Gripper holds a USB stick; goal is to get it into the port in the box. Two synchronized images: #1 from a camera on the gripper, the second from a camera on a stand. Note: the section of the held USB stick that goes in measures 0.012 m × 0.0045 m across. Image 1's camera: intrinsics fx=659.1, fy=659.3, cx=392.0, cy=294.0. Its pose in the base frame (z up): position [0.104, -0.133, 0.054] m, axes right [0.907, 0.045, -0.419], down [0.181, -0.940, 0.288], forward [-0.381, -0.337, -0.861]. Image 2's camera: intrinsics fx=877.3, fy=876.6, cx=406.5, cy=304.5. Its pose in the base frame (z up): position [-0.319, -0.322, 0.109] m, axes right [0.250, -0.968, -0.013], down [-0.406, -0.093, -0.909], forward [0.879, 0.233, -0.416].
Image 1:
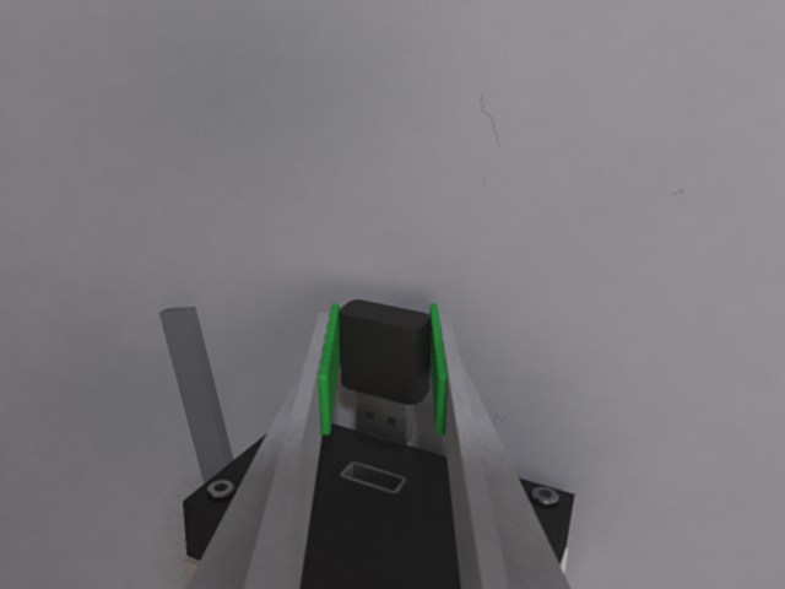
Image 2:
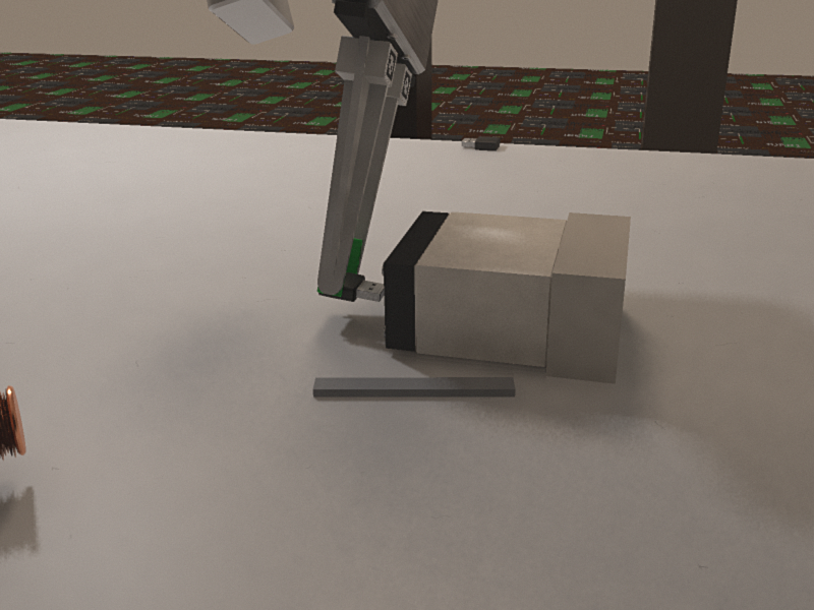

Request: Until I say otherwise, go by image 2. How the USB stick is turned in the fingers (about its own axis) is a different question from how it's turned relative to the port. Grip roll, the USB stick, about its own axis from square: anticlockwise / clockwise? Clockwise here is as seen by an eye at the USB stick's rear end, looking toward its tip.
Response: clockwise

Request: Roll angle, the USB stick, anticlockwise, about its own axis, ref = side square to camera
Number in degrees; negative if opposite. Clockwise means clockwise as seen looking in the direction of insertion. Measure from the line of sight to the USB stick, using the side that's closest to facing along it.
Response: -26

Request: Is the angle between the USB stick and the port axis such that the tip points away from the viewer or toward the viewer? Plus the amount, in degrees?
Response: away, 3°

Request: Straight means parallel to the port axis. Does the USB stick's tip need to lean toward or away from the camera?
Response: It needs to lean toward the camera.

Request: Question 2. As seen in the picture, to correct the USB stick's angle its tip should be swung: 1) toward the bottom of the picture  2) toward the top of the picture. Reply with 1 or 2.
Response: 2

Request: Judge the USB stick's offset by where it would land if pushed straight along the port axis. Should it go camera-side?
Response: Yes.

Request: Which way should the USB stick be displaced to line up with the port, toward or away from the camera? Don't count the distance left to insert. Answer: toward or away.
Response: toward
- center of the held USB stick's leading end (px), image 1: [385, 434]
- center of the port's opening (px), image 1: [373, 477]
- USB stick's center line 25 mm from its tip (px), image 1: [384, 334]
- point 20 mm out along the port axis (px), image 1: [376, 397]
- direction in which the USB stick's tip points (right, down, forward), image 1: [0.00, 0.91, 0.42]
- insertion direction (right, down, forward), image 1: [-0.05, 0.94, 0.34]
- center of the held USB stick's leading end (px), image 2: [383, 293]
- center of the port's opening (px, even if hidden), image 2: [402, 290]
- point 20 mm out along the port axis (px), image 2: [362, 286]
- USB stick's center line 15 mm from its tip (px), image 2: [353, 287]
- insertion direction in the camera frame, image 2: [0.97, 0.09, -0.23]
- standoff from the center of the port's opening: 9.8 mm
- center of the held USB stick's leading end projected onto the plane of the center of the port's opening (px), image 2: [402, 294]
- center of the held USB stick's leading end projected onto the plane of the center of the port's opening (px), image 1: [383, 471]

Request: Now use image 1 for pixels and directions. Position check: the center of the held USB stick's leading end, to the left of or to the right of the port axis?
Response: right

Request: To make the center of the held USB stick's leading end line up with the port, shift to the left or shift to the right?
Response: left

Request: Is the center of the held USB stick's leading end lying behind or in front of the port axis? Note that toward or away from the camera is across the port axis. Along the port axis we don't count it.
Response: behind

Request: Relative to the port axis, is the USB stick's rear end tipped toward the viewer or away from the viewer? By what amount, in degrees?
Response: toward, 5°

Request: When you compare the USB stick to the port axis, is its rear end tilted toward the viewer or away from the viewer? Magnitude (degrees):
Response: toward, 5°
